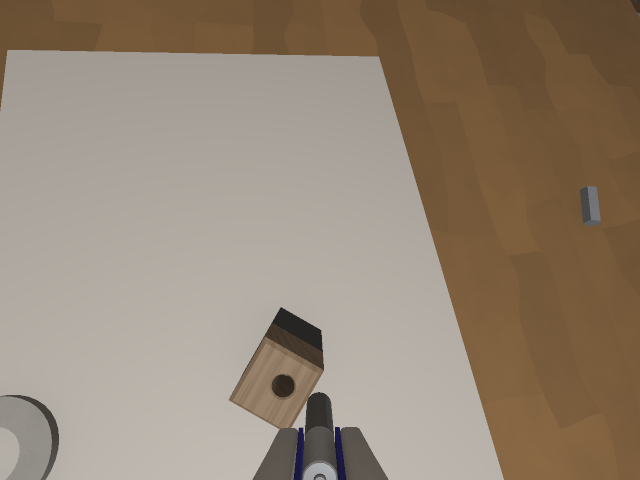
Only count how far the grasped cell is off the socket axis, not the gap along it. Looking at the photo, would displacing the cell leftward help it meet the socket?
Yes
